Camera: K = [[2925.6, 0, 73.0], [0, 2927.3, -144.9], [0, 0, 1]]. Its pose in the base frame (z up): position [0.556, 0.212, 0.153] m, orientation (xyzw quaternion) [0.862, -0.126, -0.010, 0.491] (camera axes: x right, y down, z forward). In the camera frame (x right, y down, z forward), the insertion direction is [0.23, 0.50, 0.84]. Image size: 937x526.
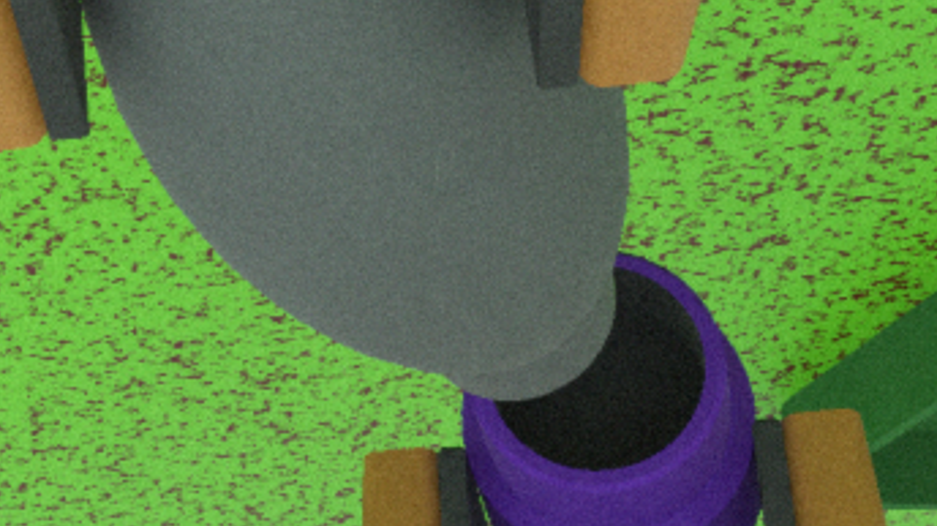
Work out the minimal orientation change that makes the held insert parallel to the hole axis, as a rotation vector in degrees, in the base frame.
[0, 0, -7]
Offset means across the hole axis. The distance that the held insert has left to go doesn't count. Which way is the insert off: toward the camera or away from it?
Away from the camera, 2.4 mm.
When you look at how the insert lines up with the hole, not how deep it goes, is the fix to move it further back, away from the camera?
No
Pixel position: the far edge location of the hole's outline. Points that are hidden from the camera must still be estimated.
(569, 268)
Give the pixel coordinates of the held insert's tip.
(515, 305)
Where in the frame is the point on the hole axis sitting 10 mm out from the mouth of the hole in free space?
(582, 307)
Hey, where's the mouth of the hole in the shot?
(595, 366)
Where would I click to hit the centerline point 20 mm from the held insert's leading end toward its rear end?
(437, 180)
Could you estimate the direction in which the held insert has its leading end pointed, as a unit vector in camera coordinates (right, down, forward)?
[0.34, 0.47, 0.81]
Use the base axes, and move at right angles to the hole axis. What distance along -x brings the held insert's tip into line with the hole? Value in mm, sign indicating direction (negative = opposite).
-4.0
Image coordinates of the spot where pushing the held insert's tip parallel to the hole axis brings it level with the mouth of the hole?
(526, 344)
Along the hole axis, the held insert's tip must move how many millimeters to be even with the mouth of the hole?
6.8 mm
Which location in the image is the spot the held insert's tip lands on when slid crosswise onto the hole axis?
(586, 327)
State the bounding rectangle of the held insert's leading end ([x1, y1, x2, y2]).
[420, 214, 612, 398]
